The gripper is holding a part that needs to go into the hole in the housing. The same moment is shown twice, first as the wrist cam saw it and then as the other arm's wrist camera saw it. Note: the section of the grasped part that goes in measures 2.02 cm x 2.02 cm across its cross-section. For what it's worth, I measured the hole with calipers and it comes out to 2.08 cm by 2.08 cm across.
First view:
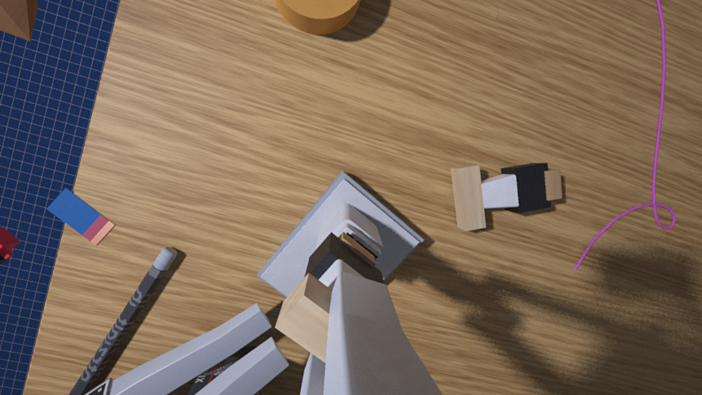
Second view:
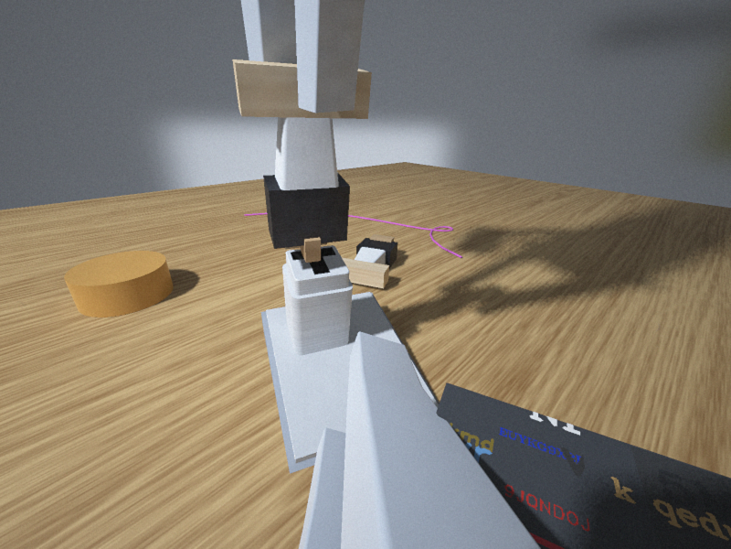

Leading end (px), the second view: (308, 250)

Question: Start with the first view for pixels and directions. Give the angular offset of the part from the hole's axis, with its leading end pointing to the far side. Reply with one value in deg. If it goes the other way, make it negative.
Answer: 0
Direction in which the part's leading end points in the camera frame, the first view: [-0.02, -0.23, 0.97]
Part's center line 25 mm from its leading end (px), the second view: (306, 197)
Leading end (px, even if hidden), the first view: (345, 257)
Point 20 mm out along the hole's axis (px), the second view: (316, 222)
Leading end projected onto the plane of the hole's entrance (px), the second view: (308, 260)

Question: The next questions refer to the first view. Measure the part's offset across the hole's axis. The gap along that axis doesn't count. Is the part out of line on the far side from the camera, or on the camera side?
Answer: On the camera side, 3 mm.

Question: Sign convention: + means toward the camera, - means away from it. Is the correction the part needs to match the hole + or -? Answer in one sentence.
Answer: The correction is -.
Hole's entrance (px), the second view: (316, 260)

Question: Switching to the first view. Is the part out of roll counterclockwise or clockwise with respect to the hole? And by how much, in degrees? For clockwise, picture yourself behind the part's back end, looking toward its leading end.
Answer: 0°
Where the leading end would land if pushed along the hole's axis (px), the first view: (345, 253)
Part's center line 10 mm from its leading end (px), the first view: (345, 266)
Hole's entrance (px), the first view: (349, 259)

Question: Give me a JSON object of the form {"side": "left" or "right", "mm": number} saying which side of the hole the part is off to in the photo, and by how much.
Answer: {"side": "left", "mm": 2}

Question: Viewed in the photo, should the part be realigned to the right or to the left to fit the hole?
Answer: Right
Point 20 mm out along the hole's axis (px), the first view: (350, 276)
